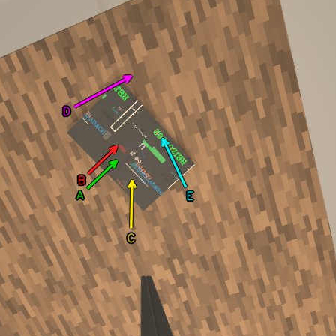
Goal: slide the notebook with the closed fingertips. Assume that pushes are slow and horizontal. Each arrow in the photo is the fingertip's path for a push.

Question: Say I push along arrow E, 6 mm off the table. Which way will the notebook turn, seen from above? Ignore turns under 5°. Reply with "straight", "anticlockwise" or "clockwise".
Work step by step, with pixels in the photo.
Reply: The push goes from [185, 186] to [162, 139].
In the photo, it goes mostly up.
The center of mass is at [131, 148].
The push's line passes right of the center of mass.
Pushing up, right of the center of mass, turns it counterclockwise.
Answer: anticlockwise
